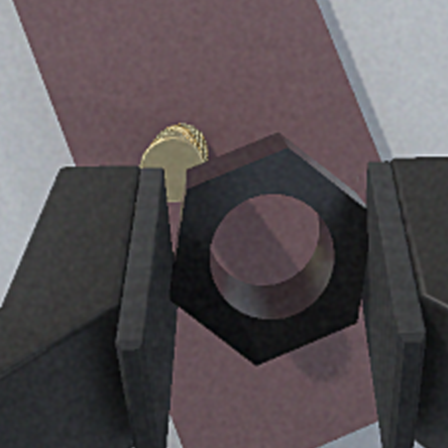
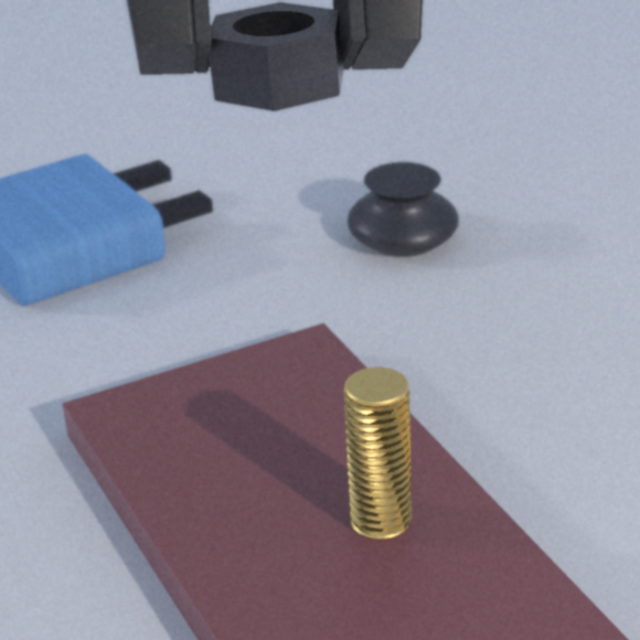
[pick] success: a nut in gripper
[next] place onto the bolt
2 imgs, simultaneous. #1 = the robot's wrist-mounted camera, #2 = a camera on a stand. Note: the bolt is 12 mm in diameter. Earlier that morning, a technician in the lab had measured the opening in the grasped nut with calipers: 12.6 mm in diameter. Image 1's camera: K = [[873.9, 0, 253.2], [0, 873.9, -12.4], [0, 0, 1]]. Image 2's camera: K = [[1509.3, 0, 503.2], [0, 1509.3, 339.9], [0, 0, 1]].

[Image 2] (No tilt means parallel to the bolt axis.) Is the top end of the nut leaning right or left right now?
Left

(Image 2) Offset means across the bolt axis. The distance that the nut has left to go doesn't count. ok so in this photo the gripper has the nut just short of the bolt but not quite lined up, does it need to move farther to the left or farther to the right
farther to the right

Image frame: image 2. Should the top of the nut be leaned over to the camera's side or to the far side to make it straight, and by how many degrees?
To the camera's side, 4 degrees.

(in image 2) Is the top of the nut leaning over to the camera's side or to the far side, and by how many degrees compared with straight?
To the far side, 4 degrees.

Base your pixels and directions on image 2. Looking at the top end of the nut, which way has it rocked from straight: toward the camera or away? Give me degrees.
Away from the camera, 4°

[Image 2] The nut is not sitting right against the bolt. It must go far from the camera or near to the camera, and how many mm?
Far from the camera, by 1.4 mm.

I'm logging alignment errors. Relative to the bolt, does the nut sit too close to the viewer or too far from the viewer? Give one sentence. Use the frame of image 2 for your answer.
It sits too close to the viewer.

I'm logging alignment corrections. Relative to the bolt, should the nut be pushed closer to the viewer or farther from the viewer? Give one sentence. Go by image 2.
It should be pushed farther from the viewer.
